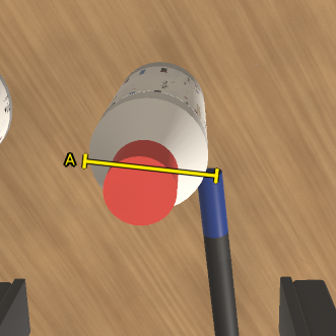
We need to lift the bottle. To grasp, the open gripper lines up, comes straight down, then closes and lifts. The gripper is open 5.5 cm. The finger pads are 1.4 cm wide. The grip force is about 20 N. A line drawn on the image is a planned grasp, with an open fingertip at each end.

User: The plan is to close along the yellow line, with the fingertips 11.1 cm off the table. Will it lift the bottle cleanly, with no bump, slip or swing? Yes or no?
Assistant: Yes
